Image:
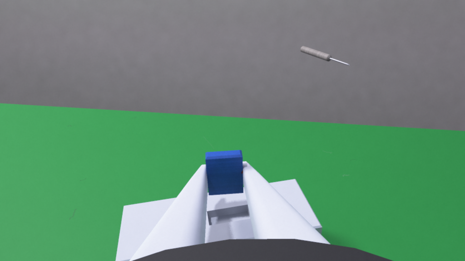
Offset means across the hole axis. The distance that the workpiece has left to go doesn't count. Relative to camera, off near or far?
Far
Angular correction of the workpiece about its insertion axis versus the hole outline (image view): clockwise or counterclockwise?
counterclockwise
